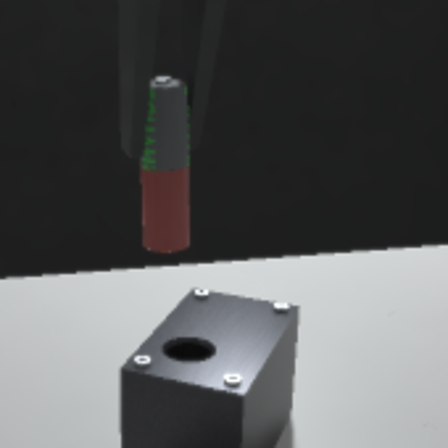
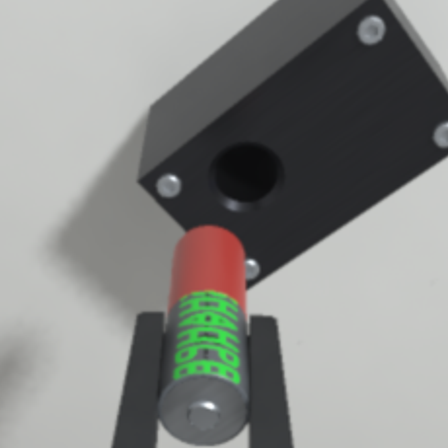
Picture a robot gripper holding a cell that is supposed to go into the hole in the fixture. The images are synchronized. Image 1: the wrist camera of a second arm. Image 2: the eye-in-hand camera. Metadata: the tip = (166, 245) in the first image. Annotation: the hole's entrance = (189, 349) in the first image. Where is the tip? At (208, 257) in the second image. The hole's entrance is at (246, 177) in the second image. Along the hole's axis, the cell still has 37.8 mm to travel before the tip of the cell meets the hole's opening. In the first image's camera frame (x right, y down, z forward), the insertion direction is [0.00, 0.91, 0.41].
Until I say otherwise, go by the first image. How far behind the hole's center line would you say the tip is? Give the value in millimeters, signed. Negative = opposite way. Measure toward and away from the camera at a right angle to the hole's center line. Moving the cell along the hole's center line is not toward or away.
-3

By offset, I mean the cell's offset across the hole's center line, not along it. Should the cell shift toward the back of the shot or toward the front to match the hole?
Toward the back

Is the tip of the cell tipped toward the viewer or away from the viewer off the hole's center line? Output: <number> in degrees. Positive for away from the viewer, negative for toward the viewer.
-3

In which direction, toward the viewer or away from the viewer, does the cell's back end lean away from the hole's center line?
away

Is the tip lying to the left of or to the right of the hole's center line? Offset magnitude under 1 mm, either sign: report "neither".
left

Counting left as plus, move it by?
-8 mm
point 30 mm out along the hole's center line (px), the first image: (191, 265)
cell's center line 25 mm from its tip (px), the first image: (164, 167)
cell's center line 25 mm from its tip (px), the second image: (206, 324)
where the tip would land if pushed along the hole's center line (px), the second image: (211, 172)
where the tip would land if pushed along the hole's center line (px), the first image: (165, 353)
